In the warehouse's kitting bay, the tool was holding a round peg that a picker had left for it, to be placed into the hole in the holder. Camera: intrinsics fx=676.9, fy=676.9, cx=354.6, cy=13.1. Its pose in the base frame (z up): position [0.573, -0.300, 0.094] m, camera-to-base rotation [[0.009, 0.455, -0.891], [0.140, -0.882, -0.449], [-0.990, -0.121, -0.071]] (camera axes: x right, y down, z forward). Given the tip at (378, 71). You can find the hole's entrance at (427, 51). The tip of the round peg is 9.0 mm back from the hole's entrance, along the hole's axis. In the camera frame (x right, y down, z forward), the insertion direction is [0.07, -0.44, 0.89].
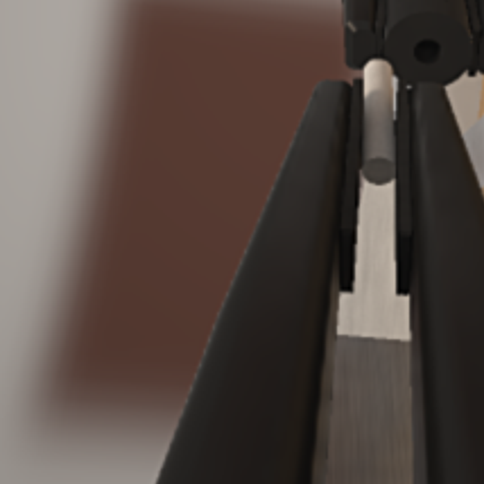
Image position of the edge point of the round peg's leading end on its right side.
(392, 71)

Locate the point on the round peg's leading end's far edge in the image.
(378, 83)

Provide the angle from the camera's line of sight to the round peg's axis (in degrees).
31

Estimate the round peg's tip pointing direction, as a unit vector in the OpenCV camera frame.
[0.02, -0.44, 0.90]

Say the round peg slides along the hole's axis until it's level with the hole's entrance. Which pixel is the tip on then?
(379, 49)

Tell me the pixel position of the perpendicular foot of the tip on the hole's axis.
(428, 74)

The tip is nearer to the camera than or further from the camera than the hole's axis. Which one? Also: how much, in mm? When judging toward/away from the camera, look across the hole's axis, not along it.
0 mm

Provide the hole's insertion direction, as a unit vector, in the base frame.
[-1.00, 0.00, -0.08]

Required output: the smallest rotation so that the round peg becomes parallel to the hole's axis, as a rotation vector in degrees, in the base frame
[0, -3, 0]

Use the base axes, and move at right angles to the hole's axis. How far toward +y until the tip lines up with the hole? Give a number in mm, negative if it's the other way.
1

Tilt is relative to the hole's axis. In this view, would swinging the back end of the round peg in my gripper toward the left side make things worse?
No

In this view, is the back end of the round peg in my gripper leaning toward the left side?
No

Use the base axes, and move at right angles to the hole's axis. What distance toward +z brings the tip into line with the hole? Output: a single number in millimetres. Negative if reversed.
-10

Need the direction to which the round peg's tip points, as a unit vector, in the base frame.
[-1.00, -0.01, -0.04]
